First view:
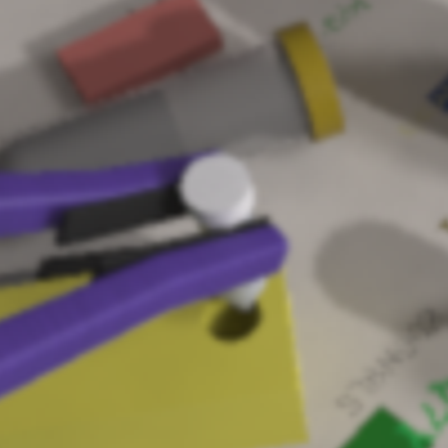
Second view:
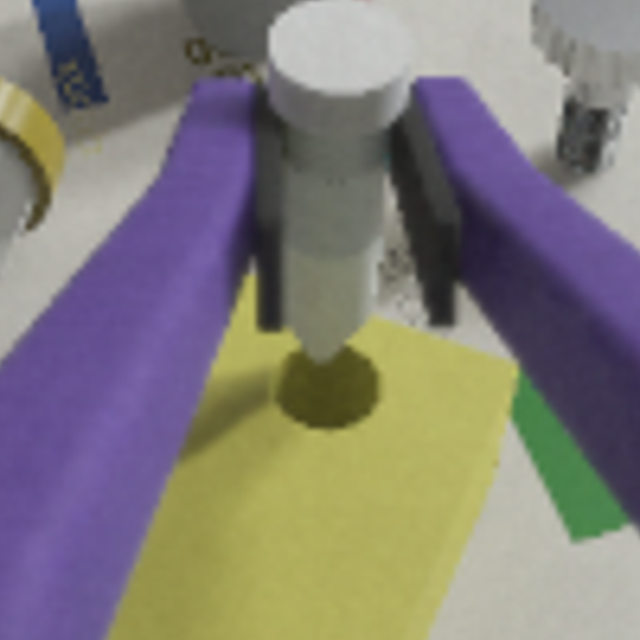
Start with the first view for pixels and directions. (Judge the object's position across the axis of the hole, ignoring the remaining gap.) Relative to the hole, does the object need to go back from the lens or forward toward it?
Forward toward the lens, 1.8 mm.
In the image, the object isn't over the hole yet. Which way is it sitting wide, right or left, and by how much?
Right, 3.2 mm
